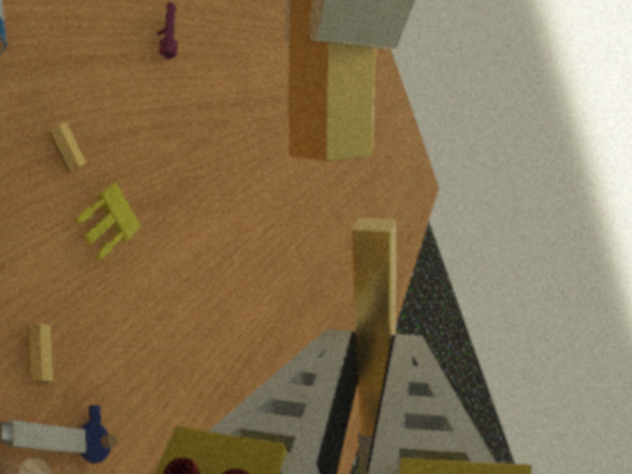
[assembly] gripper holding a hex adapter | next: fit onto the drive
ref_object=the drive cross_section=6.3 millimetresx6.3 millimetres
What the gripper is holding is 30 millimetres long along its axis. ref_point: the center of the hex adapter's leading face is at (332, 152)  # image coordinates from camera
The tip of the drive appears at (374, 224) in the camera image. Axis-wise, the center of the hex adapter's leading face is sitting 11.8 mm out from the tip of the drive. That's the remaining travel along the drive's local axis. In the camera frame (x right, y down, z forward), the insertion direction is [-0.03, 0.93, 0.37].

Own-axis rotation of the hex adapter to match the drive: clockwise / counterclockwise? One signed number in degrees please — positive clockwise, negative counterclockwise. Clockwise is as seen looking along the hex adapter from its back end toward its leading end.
+9
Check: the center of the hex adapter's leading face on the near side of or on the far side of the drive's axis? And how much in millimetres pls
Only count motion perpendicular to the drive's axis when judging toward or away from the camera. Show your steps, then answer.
Leading end at (332, 152), drive at (374, 224)
Gap along the axis ≈ 11.8 mm
Pushed straight on, it lands at (334, 225)
Its miss has a component of 0.5 px to the near side
Scale that way ≈ 2.01 px/mm
Offset = 0.5 / 2.01 = 0.2 mm
Answer: 0.2 mm to the near side
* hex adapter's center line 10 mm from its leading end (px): (333, 87)
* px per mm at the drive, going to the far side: 2.0
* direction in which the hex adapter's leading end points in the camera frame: [-0.05, 0.93, 0.37]
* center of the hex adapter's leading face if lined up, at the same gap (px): (374, 151)
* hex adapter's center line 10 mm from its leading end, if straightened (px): (331, 87)
